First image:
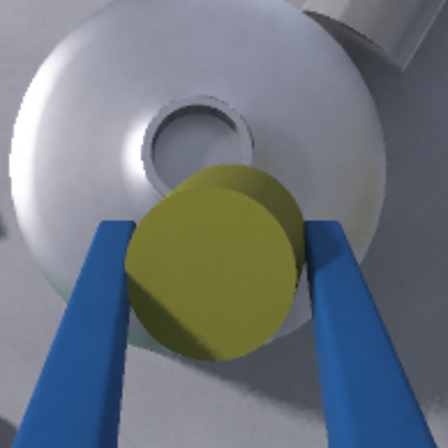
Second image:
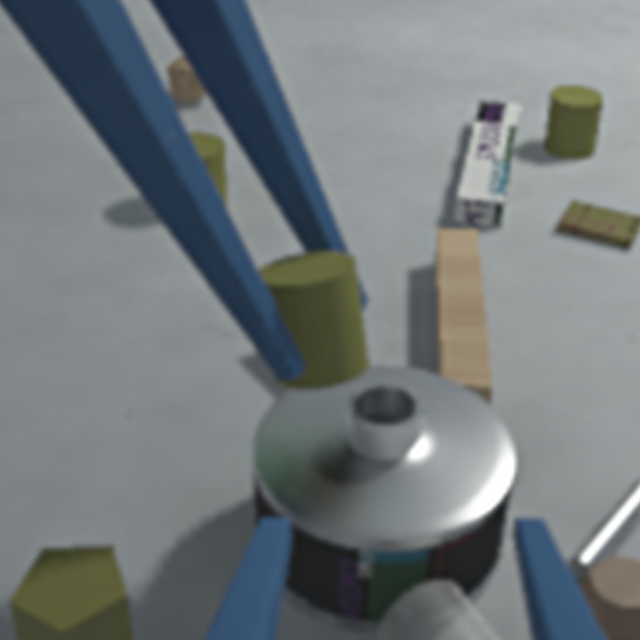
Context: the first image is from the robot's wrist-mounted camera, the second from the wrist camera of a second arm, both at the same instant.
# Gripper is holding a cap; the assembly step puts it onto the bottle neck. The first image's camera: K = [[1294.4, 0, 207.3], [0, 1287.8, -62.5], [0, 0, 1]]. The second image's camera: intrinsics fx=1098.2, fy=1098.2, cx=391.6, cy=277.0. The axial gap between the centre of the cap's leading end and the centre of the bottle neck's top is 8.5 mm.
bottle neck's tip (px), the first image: (197, 150)
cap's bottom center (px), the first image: (231, 239)
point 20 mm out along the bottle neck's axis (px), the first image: (196, 131)
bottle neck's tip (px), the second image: (385, 405)
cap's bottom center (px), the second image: (321, 369)
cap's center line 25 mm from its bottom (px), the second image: (306, 269)
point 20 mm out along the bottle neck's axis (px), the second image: (388, 337)
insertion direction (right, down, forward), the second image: [-0.04, 0.84, 0.54]
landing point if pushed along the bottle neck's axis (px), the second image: (321, 397)
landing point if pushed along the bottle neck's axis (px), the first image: (230, 243)

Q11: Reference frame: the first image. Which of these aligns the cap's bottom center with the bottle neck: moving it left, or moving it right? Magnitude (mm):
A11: left, 5.2 mm

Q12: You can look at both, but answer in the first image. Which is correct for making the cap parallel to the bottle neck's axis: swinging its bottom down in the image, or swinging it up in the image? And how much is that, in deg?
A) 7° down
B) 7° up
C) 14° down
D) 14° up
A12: C

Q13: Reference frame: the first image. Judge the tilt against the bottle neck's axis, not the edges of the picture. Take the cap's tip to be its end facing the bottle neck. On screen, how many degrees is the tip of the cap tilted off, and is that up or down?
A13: 14°, up

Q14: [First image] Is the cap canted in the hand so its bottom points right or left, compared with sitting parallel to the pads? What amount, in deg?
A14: right, 8°

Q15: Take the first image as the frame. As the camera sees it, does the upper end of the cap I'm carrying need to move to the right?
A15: Yes

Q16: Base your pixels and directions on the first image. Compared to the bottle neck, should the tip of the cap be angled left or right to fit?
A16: Left.

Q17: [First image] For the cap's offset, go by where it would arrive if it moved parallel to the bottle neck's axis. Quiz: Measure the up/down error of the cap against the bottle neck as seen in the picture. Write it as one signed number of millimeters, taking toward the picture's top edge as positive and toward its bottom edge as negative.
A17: -14.6 mm

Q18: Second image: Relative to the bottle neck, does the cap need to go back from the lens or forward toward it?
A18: Forward toward the lens, 2.2 mm.
